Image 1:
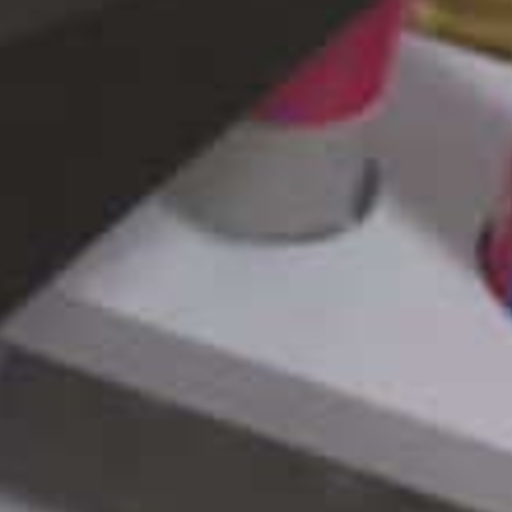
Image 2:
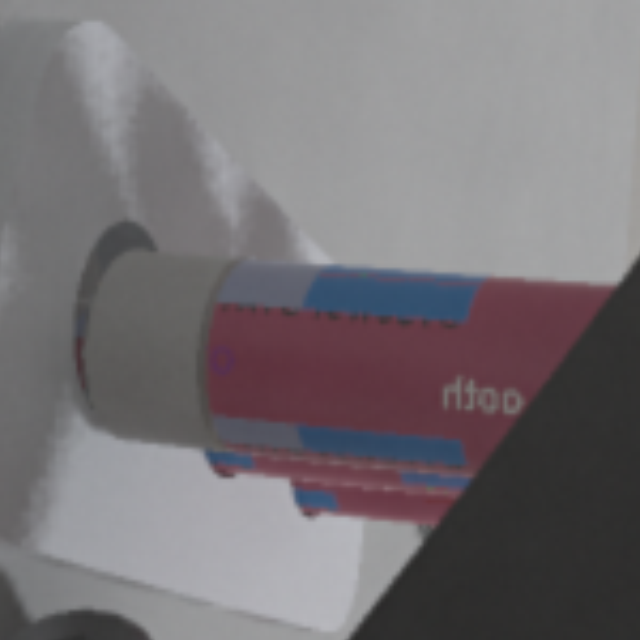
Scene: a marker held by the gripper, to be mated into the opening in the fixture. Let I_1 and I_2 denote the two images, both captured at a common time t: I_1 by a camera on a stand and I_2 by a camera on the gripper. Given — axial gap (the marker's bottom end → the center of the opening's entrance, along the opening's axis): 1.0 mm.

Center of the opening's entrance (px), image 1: x=269, y=166
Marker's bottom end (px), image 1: x=252, y=171
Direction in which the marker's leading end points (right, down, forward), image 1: [-0.08, 0.78, 0.62]
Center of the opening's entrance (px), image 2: x=123, y=322
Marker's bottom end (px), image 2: x=122, y=344
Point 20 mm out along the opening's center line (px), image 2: x=304, y=338
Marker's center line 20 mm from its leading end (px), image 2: x=306, y=362
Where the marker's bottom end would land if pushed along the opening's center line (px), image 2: x=114, y=343
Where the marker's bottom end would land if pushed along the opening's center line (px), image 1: x=250, y=179
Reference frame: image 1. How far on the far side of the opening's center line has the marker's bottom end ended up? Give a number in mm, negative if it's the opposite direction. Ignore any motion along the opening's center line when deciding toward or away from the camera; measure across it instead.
-2.3
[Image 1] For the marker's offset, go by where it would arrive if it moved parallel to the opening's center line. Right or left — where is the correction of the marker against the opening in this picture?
Right
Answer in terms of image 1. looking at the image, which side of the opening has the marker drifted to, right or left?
left
